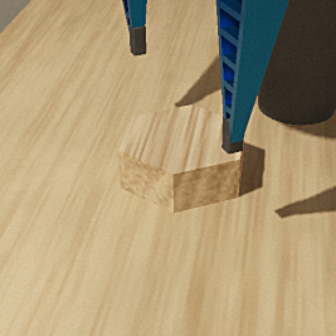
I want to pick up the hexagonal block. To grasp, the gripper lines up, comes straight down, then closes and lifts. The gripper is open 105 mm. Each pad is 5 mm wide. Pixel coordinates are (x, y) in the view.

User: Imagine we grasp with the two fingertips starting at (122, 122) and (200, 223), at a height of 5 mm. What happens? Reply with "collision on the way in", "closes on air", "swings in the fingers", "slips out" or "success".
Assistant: success
